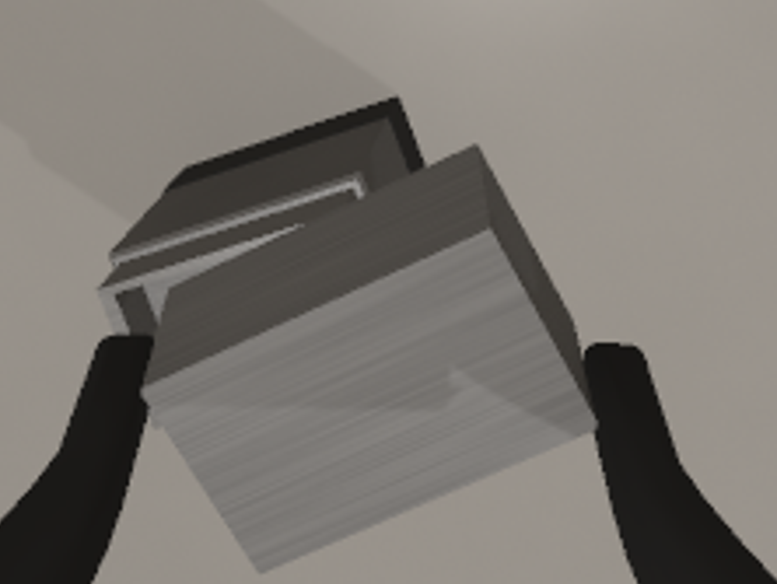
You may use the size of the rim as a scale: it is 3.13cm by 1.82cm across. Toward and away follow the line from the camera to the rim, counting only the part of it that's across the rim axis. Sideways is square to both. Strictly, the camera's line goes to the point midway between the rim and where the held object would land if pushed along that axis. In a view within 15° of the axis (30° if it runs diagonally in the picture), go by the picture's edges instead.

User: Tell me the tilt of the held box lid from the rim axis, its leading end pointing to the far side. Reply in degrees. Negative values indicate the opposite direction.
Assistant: -3
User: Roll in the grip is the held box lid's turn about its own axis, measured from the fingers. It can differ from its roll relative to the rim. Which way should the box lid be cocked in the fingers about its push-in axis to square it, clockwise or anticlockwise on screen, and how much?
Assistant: clockwise, 28°
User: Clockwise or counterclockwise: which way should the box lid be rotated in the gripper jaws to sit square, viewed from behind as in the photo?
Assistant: Clockwise
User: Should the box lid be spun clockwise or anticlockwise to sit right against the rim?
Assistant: clockwise
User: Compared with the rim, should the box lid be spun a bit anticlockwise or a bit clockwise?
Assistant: clockwise
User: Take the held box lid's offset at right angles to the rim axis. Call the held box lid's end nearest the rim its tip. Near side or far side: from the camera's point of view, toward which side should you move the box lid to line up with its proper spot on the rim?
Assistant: Far side
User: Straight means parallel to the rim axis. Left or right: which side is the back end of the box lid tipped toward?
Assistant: Right
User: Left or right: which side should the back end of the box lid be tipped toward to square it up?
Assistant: Left
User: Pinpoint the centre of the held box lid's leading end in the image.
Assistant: (371, 303)
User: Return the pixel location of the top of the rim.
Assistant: (245, 323)
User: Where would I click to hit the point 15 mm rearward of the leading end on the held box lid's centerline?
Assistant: (370, 388)
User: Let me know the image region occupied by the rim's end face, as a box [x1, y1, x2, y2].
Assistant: [96, 211, 398, 429]
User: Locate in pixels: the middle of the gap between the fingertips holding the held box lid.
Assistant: (370, 362)
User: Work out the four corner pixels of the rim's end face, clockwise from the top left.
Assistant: (96, 290), (341, 211), (398, 357), (153, 429)
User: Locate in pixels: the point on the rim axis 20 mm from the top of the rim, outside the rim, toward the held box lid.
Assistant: (196, 410)
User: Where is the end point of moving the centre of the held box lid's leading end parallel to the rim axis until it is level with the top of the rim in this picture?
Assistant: (383, 271)
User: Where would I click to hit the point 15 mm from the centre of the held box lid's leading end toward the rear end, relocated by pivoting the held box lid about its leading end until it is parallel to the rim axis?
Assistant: (347, 369)
